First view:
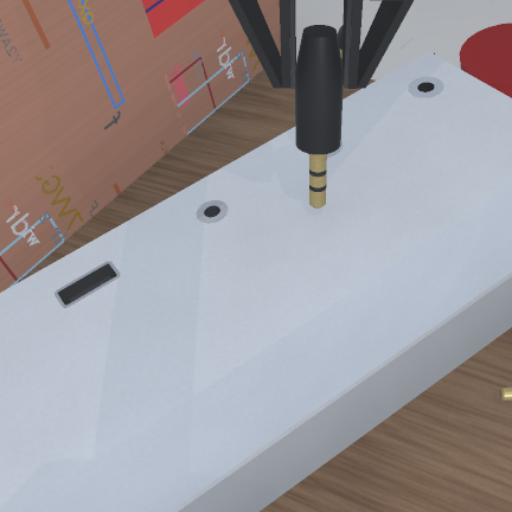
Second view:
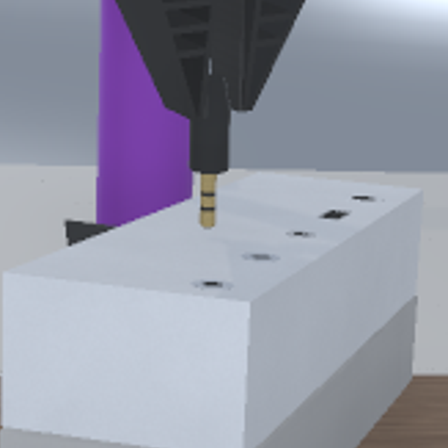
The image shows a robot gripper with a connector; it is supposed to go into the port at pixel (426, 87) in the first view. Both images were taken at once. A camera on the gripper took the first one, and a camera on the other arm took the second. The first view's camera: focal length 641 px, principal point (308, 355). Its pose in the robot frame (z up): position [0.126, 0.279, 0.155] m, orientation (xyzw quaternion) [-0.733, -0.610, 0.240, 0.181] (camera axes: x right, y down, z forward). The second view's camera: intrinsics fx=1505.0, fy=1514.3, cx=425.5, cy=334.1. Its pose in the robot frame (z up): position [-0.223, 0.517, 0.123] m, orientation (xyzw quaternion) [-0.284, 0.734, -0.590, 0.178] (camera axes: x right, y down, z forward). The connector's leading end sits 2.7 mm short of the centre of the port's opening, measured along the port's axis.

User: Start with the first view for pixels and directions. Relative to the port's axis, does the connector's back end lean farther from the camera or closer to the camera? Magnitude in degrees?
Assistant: 10 deg farther
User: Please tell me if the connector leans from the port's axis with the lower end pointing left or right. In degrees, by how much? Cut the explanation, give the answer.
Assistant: 7 deg left
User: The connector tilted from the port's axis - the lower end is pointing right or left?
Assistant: Left
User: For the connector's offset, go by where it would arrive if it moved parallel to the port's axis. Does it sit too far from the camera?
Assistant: No.
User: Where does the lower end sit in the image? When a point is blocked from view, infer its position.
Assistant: (317, 205)
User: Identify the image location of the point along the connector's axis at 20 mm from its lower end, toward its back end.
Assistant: (318, 113)
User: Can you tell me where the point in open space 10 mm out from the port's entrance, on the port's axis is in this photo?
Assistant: (426, 48)
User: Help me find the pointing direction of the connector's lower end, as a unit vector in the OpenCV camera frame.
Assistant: [0.00, 0.69, 0.73]
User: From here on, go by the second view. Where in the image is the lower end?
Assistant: (207, 226)
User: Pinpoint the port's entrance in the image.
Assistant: (212, 284)
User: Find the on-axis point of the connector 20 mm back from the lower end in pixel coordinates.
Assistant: (209, 141)
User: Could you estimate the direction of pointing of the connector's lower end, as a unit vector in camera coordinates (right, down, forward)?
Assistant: [-0.09, 0.90, 0.44]
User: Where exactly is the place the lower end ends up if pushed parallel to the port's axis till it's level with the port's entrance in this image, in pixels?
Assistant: (206, 237)
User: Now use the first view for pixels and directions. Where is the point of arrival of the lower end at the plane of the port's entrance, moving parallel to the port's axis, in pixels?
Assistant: (318, 214)
